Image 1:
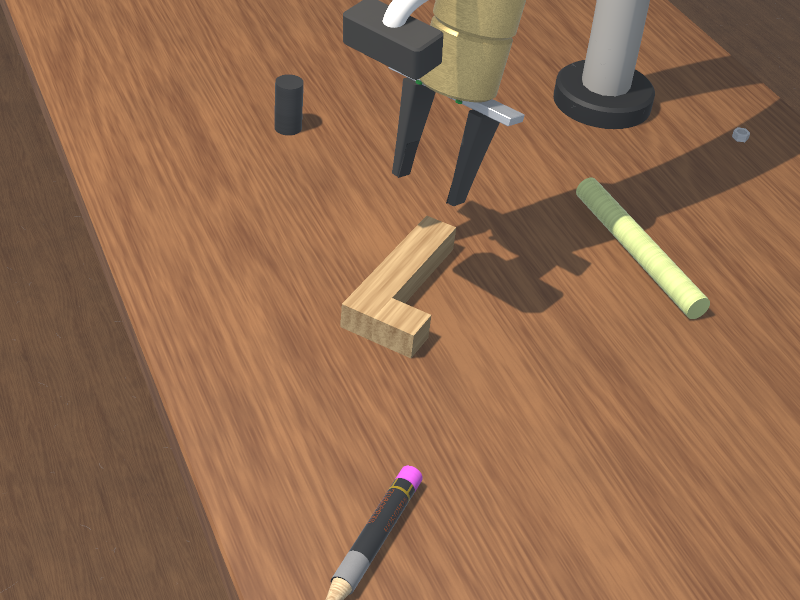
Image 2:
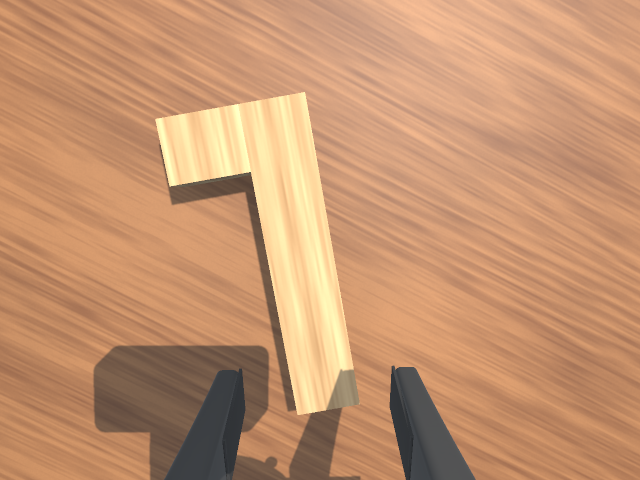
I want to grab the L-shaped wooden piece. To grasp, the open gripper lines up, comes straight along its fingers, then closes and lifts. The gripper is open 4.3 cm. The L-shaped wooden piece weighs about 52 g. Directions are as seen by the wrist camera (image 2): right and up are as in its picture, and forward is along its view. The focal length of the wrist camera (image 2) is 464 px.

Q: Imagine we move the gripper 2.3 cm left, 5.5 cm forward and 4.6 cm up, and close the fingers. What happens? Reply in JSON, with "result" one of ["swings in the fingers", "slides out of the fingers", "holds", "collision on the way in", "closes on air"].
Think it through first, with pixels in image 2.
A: Open fingertips: [211, 234] and [315, 232]
Their height above the table: 1.1 cm
Way in: a finger hits the L-shaped wooden piece at [317, 260].
Answer: {"result": "collision on the way in"}

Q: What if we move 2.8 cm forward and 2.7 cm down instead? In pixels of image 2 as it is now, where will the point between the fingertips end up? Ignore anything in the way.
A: [317, 439]

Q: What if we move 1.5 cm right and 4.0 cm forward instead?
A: [356, 353]

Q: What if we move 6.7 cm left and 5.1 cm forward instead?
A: [152, 347]

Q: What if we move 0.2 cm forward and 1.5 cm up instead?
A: [317, 334]
